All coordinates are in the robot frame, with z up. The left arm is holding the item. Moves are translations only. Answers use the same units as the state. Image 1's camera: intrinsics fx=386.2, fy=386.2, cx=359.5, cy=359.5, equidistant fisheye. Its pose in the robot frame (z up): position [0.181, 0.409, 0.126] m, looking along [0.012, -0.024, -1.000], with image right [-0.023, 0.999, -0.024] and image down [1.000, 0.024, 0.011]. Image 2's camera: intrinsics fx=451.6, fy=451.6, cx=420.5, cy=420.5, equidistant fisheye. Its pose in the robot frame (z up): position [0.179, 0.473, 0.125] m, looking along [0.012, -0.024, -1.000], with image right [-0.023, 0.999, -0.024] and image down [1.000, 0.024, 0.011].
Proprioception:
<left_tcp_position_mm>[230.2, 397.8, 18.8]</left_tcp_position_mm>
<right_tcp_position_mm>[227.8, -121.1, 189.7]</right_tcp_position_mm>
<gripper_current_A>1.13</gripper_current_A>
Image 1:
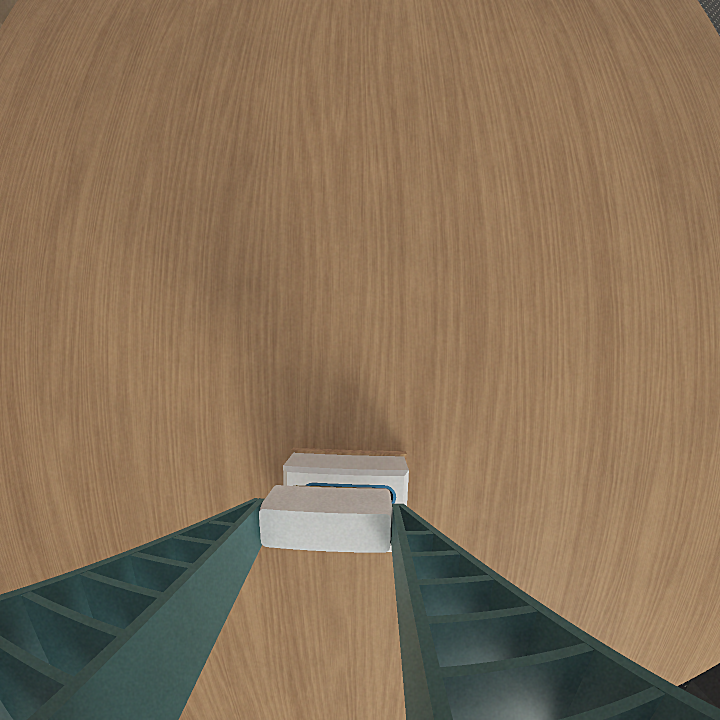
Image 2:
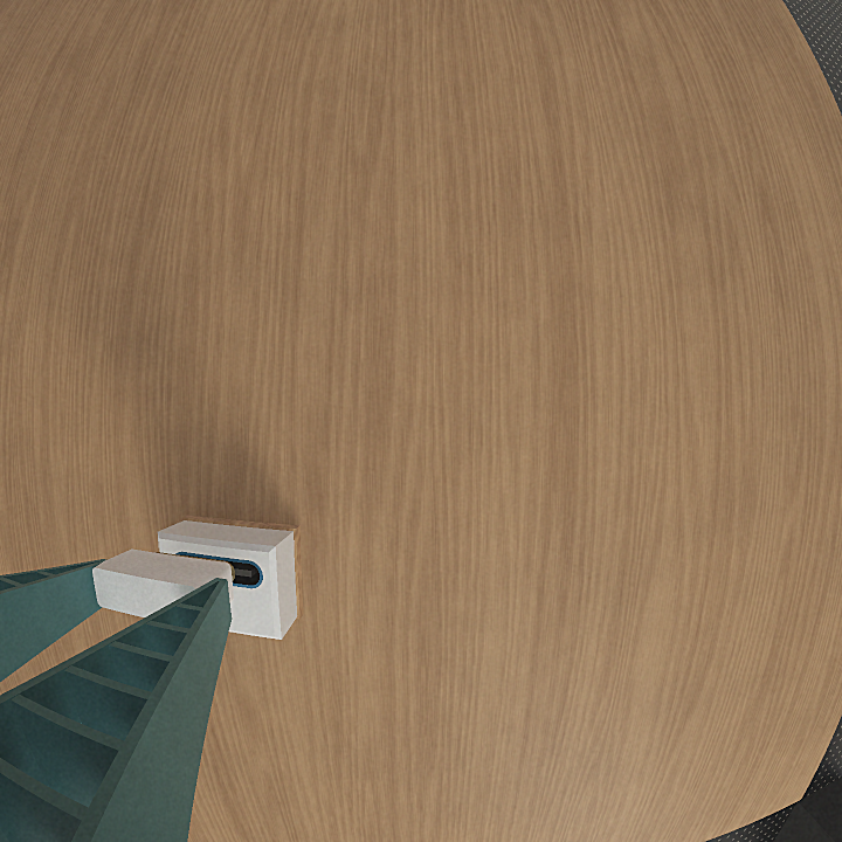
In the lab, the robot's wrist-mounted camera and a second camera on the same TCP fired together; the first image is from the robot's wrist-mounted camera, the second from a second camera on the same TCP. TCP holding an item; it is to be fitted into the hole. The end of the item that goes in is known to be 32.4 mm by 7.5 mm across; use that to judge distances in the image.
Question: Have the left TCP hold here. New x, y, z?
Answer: [230.2, 397.8, 18.8]

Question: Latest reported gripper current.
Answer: 1.13 A
